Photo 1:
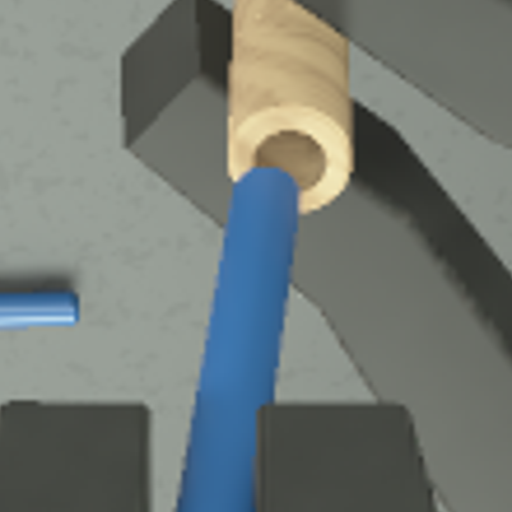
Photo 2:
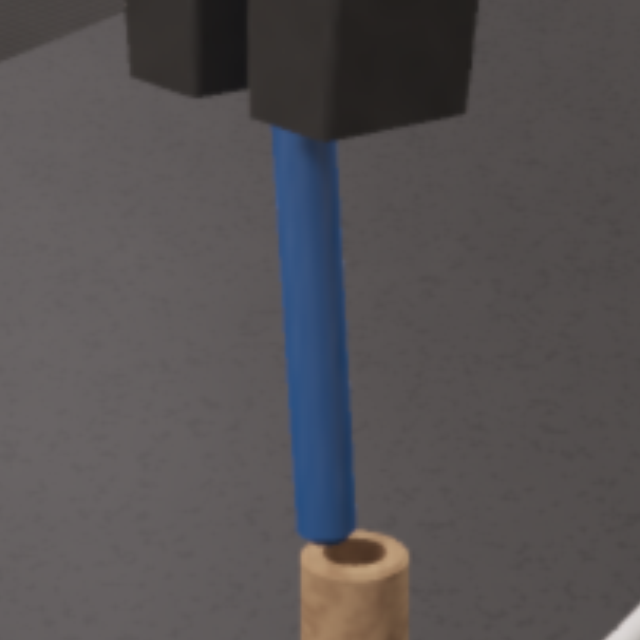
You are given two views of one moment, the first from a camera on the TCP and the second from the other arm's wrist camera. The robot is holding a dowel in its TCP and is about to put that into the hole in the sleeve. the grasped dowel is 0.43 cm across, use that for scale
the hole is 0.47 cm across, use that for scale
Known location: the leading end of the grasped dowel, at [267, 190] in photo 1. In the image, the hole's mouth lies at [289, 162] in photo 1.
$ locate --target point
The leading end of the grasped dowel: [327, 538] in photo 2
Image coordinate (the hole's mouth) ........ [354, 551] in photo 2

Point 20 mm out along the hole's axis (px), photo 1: [289, 341]
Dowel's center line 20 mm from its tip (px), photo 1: [239, 371]
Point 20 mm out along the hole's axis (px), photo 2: [354, 287]
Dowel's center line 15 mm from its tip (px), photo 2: [315, 338]
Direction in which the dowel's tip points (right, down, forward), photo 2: [0.05, 0.94, 0.34]
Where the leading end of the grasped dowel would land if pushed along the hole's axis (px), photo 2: [327, 551]
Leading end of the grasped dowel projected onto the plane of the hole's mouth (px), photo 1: [267, 182]

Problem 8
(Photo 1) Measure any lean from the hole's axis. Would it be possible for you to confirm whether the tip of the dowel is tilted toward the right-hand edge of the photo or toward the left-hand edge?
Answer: It is tilted toward the right-hand edge.

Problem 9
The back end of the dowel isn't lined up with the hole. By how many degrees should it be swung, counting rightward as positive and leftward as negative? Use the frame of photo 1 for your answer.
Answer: +4°

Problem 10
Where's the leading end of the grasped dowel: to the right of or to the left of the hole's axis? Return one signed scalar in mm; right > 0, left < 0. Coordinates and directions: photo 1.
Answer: -1.4

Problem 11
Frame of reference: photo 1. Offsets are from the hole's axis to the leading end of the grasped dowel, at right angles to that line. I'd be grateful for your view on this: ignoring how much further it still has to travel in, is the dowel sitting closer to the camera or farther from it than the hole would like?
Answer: farther

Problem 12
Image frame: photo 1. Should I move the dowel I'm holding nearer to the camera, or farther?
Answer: I should move it nearer.
